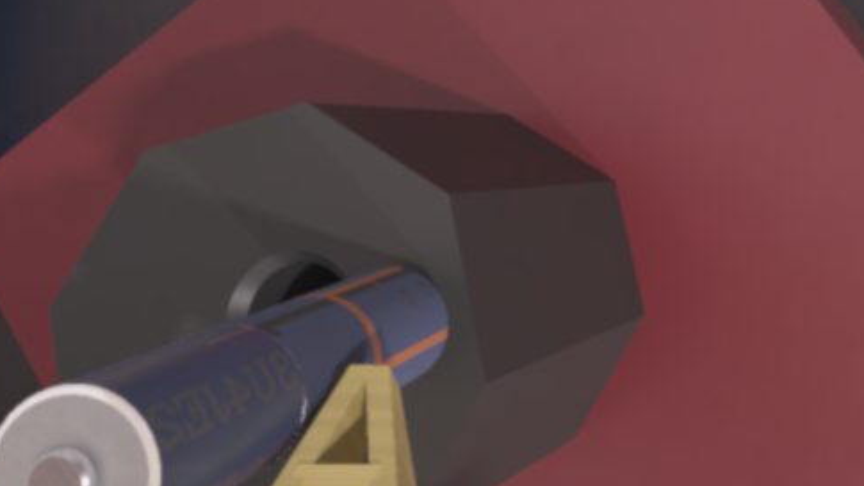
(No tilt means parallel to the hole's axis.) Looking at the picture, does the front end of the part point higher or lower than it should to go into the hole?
higher

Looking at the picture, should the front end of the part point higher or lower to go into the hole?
lower

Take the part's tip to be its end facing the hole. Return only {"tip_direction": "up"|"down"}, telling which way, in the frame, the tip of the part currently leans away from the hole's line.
{"tip_direction": "up"}

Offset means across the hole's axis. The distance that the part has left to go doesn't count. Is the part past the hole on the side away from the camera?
No

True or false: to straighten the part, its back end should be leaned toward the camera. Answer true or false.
false

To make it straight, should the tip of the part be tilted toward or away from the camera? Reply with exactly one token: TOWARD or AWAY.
TOWARD

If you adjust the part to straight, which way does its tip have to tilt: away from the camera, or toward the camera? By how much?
Toward the camera, 4 degrees
